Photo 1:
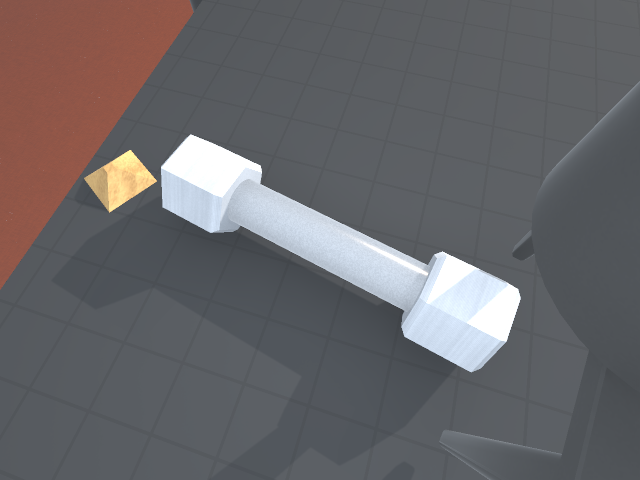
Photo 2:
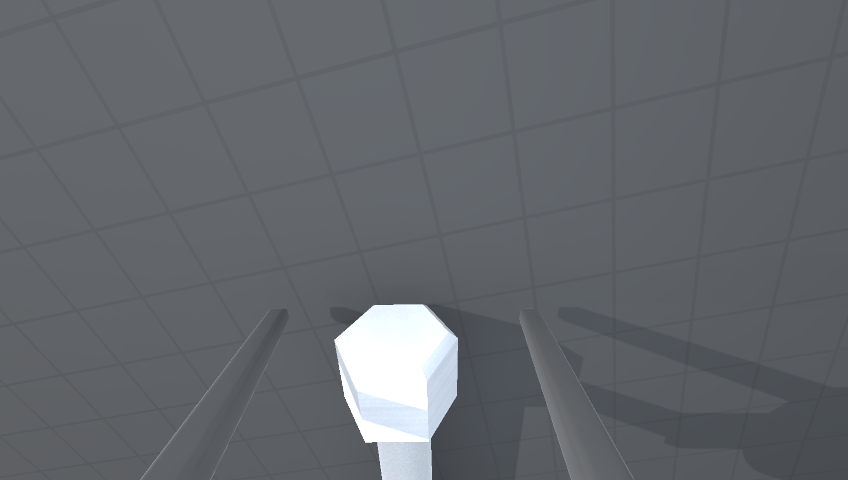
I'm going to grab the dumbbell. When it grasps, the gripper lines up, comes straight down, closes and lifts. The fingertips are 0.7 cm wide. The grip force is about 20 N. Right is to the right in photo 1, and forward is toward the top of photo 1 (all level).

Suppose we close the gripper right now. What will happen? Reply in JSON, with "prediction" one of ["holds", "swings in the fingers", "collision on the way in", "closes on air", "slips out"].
{"prediction": "slips out"}
